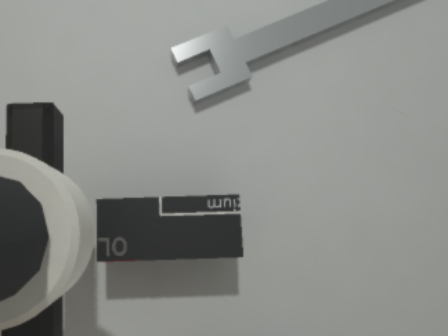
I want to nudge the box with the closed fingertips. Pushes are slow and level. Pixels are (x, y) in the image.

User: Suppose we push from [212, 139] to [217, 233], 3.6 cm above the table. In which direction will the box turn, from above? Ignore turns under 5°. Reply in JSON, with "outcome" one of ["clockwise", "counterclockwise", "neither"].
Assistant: {"outcome": "clockwise"}
